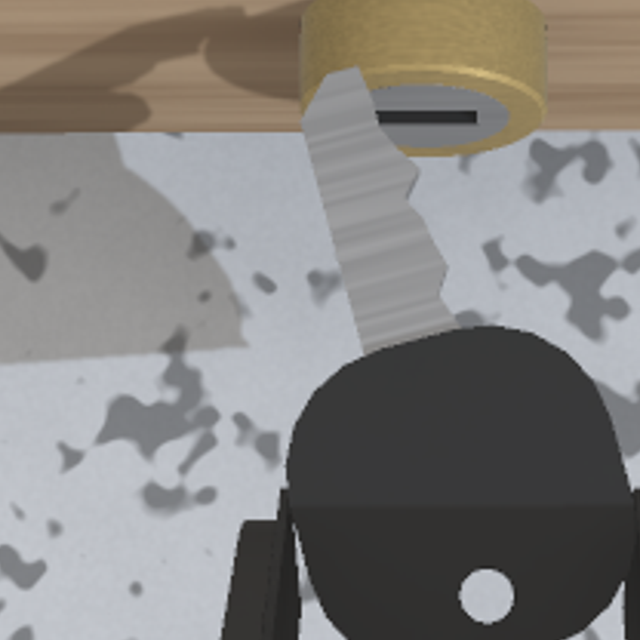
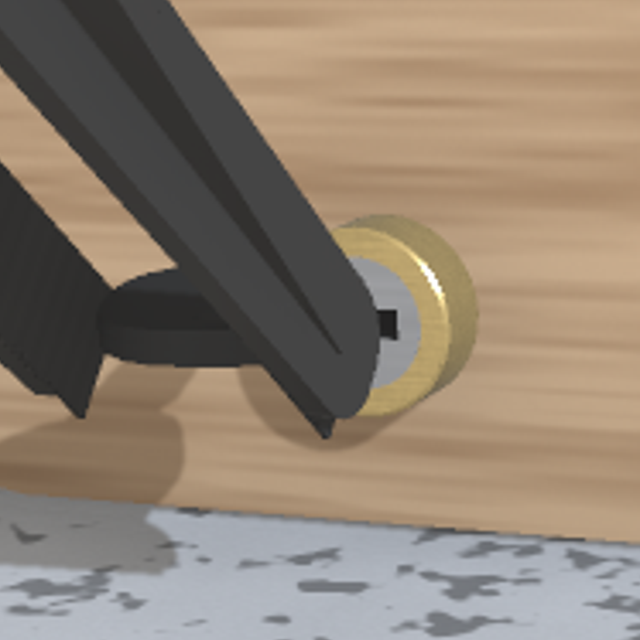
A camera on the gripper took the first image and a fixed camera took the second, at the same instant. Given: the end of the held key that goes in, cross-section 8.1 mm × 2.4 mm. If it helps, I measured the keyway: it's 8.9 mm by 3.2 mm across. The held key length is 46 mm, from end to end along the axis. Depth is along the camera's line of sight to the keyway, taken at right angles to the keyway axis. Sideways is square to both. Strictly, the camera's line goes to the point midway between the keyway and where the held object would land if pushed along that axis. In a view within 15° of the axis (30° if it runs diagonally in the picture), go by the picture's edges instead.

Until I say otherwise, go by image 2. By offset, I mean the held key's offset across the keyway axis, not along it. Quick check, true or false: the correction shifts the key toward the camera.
True
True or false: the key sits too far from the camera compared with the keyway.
True
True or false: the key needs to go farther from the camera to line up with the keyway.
False
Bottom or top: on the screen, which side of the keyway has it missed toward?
top
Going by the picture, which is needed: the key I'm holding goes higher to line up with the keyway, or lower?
lower
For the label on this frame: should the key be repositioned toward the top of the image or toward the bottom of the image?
Bottom
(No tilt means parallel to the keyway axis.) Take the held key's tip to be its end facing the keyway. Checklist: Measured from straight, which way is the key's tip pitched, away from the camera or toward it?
The tip is pitched 13° away from the camera.
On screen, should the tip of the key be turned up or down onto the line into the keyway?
down
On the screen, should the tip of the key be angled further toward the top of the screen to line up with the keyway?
No
